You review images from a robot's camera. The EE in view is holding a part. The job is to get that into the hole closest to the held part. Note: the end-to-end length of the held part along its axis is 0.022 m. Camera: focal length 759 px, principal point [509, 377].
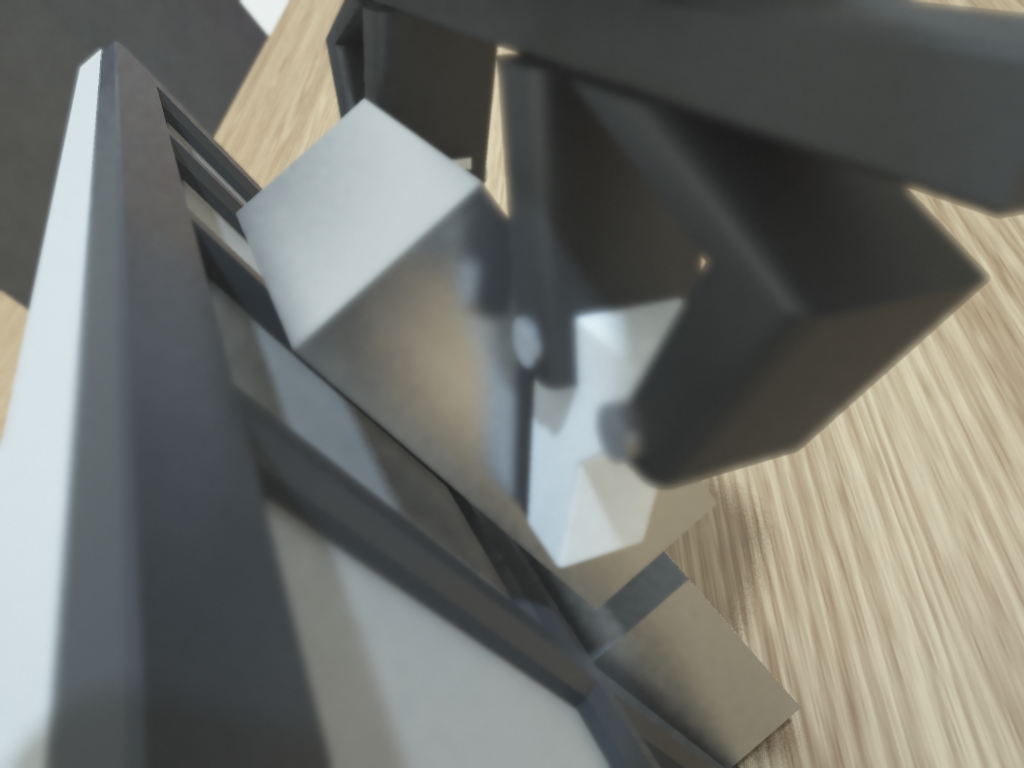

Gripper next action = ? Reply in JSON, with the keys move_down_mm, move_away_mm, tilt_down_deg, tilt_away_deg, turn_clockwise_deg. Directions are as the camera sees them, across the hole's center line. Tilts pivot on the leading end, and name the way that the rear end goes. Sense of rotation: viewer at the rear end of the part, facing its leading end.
{"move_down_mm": 0.0, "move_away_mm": 0.0, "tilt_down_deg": 1, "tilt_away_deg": 0, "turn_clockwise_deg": 0}

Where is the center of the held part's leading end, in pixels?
[421, 418]

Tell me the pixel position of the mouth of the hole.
[392, 443]

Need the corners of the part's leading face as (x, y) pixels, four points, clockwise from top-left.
[235, 213], [485, 452], [596, 610], [293, 349]

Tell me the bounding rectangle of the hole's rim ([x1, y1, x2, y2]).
[204, 234, 568, 640]

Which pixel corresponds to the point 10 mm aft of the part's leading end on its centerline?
[479, 367]

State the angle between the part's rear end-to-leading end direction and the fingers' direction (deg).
54

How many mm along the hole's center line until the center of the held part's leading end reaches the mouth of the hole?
5.1 mm

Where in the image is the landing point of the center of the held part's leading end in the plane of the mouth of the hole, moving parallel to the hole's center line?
[392, 443]

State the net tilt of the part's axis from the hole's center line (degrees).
1
